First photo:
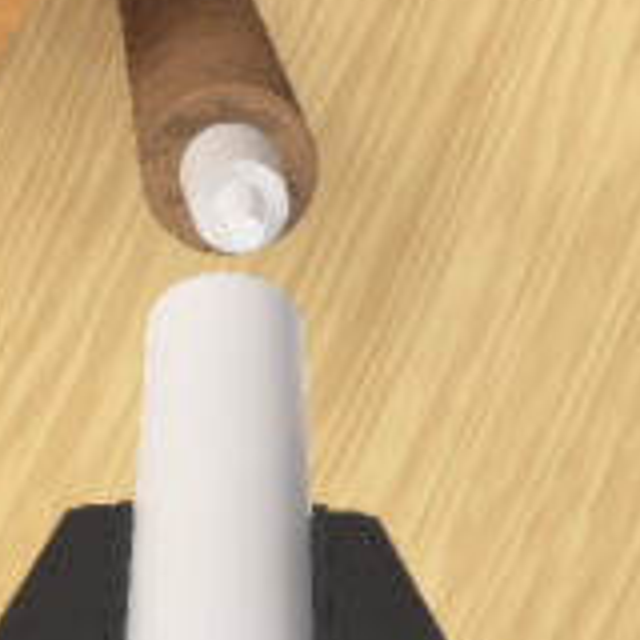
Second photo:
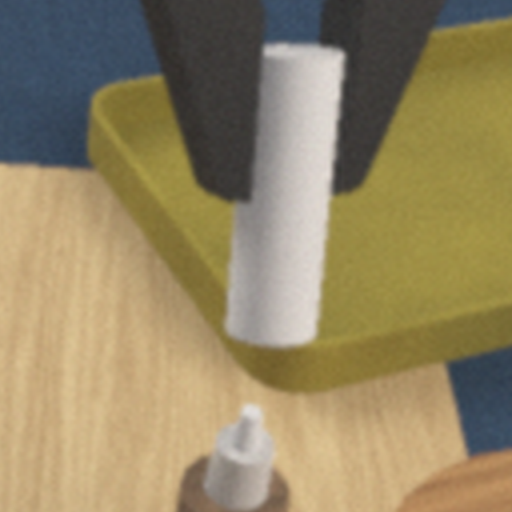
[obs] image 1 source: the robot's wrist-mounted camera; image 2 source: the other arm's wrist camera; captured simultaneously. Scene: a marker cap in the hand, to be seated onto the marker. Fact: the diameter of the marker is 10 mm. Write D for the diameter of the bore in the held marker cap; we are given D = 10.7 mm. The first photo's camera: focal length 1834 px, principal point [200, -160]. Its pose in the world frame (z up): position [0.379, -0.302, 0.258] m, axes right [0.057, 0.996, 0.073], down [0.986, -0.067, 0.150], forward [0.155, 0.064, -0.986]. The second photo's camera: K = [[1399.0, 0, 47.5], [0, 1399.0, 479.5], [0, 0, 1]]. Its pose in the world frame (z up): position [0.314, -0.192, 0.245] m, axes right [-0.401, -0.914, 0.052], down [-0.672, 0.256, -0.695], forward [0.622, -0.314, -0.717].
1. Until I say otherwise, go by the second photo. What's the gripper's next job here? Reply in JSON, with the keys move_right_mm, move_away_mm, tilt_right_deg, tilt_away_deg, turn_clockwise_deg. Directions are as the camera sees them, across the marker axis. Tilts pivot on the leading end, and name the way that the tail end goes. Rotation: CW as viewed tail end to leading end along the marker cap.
{"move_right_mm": -0.2, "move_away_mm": -5.0, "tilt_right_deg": 7, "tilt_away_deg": -20, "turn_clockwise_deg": 0}

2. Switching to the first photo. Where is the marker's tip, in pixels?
[247, 232]

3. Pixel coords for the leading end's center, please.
[225, 329]

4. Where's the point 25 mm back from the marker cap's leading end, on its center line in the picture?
[220, 581]

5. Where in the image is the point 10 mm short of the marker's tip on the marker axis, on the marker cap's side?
[259, 276]

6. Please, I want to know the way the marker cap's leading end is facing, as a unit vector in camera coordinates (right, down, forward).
[0.03, -0.49, 0.87]

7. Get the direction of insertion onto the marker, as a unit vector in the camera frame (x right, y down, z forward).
[-0.07, -0.15, 0.99]

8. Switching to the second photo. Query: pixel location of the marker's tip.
[252, 411]

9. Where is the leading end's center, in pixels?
[270, 332]

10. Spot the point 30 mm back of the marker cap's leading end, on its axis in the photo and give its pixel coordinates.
[288, 125]

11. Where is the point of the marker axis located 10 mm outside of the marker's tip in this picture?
[263, 361]

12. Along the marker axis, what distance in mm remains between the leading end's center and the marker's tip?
12 mm

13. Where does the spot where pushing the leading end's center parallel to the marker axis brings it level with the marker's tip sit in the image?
[258, 390]

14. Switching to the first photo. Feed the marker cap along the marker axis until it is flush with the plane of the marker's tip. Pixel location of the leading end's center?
[214, 276]

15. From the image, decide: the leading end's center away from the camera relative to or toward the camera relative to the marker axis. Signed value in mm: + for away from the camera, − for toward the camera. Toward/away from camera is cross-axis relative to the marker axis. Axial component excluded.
3

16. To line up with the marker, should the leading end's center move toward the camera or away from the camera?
toward
